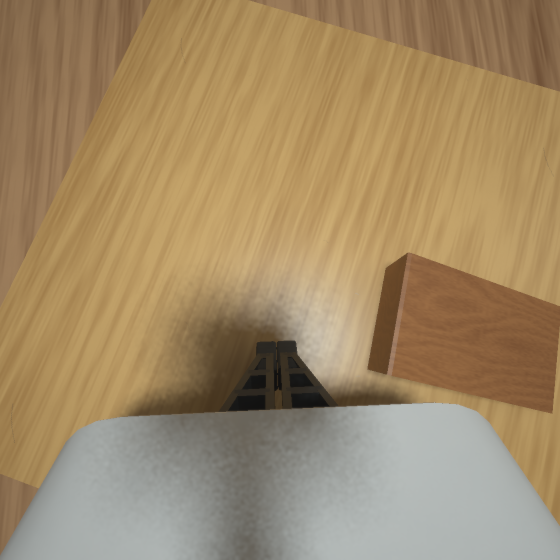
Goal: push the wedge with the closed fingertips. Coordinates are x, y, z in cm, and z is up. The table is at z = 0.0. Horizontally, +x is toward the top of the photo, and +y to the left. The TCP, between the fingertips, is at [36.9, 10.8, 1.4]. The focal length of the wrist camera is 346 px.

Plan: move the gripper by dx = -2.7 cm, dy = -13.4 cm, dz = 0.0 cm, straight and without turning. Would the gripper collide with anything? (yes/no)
yes

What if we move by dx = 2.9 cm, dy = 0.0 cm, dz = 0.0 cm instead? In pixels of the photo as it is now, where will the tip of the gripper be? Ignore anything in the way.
[276, 292]

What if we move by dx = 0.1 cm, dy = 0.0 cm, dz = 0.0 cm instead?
[276, 348]

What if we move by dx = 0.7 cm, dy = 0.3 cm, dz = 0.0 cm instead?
[269, 337]
